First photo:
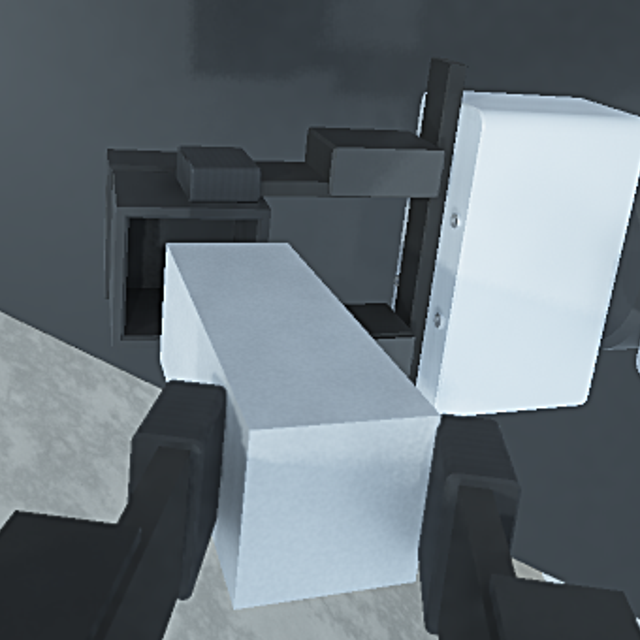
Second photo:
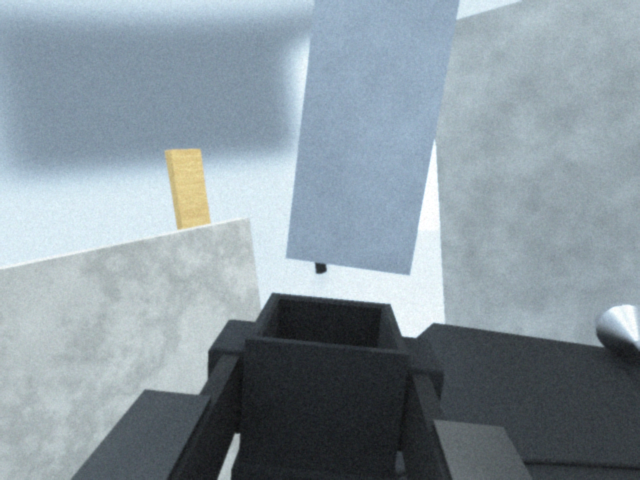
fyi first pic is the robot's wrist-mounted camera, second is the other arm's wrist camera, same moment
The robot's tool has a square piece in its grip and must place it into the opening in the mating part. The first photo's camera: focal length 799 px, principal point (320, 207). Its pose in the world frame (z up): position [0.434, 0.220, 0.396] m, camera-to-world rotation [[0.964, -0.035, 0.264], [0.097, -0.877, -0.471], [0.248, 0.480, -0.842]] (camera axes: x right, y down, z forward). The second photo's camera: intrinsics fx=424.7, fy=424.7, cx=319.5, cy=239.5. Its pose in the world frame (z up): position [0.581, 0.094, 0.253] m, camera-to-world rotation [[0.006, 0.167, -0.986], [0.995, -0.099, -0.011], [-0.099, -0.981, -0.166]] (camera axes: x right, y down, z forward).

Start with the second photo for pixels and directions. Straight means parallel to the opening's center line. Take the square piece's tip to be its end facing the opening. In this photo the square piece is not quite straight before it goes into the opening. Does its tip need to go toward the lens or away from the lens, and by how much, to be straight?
Toward the lens, 3°
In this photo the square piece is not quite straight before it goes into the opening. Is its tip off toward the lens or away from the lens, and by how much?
Away from the lens, 3°
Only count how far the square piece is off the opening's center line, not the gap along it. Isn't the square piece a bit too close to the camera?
Yes
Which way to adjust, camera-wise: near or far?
Far.
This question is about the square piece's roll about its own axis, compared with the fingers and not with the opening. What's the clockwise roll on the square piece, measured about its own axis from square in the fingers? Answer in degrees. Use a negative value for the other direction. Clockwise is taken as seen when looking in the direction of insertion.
0
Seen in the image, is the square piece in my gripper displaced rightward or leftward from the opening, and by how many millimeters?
Rightward, 3.6 mm
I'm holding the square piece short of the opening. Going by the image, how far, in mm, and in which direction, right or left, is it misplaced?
3.6 mm, right
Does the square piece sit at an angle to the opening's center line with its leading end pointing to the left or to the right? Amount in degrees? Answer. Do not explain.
left, 3 degrees
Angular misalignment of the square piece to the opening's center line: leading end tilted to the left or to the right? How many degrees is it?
left, 3 degrees
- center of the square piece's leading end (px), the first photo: (224, 300)
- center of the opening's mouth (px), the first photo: (191, 279)
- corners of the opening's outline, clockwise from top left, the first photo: (129, 218), (258, 220), (248, 334), (124, 337)
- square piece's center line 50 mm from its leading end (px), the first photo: (275, 395)
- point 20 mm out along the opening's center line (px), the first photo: (200, 310)
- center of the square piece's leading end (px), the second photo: (347, 252)
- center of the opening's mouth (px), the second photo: (329, 318)
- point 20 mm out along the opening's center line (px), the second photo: (334, 254)
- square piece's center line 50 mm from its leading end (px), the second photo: (374, 65)
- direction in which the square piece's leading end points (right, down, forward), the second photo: [-0.13, 0.97, 0.22]
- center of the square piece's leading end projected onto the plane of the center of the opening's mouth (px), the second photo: (340, 326)
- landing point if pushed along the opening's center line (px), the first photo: (212, 267)
